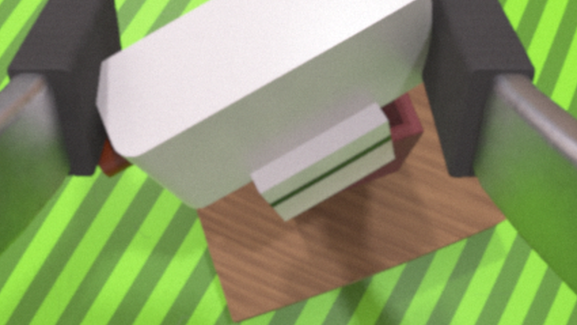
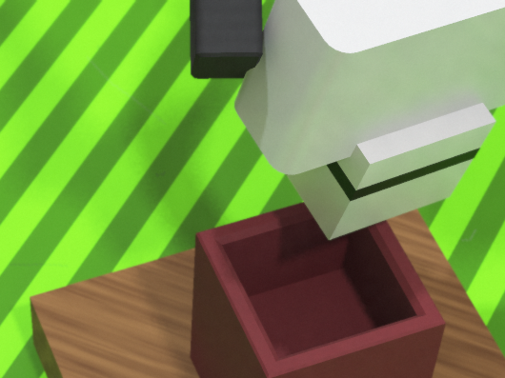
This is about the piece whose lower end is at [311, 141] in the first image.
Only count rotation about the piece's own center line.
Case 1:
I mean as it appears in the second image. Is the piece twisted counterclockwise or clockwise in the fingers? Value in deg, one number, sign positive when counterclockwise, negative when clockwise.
27
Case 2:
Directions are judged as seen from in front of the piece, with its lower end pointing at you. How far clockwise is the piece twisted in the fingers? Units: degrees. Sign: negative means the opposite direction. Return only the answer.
27
